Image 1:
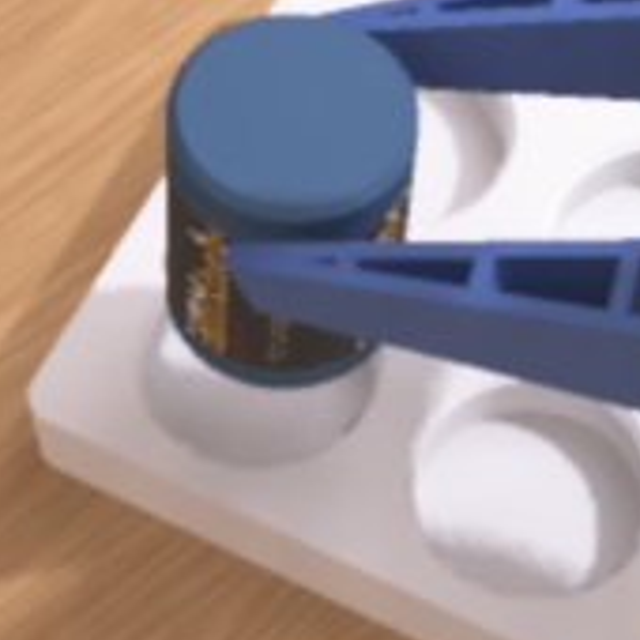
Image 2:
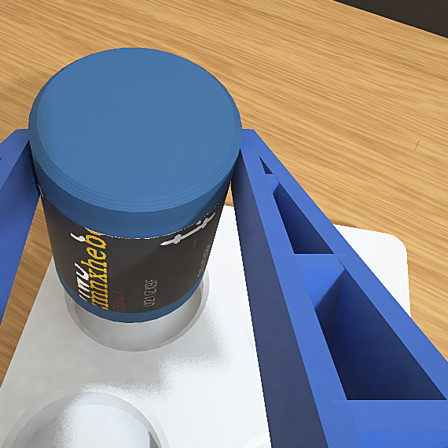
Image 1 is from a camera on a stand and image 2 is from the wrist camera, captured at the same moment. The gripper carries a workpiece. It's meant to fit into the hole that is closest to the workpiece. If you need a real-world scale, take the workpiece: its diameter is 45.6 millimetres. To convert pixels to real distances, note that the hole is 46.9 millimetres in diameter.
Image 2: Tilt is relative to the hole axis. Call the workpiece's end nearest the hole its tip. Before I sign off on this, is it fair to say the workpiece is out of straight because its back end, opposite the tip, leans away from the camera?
No

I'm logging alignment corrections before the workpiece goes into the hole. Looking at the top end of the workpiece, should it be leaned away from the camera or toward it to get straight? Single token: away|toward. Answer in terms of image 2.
away

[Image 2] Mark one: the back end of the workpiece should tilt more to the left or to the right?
left

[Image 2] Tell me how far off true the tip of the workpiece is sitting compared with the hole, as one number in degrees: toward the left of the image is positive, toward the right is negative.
4°

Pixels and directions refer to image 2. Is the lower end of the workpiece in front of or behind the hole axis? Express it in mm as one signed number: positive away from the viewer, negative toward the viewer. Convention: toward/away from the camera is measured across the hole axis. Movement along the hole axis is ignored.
-6.2
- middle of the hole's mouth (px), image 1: (258, 356)
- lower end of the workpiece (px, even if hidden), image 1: (281, 293)
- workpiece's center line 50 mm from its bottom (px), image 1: (291, 148)
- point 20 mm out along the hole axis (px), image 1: (253, 309)
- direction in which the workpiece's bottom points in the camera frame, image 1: [-0.06, 0.56, 0.83]
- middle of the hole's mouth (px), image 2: (136, 280)
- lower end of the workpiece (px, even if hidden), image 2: (131, 252)
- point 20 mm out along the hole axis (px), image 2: (134, 250)
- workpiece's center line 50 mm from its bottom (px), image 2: (135, 151)
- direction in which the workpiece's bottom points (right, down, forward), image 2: [-0.07, 0.58, 0.81]
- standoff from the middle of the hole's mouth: 29.9 mm
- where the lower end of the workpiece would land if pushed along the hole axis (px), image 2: (135, 297)
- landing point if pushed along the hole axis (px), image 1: (288, 364)

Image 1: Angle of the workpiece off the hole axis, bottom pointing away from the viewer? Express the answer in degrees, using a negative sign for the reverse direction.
-3

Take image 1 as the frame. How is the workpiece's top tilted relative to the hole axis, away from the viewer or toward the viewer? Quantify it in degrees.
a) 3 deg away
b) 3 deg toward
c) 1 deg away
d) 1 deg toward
a
